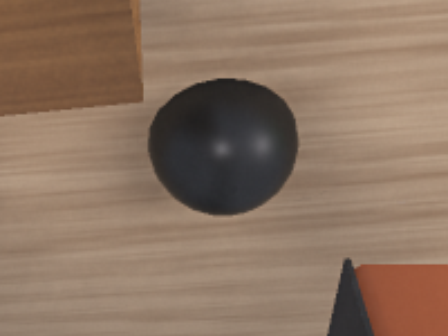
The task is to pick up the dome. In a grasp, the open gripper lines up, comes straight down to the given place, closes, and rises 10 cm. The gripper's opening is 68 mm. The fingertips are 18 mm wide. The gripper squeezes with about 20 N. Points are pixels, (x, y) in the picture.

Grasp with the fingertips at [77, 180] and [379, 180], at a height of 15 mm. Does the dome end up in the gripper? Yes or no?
No
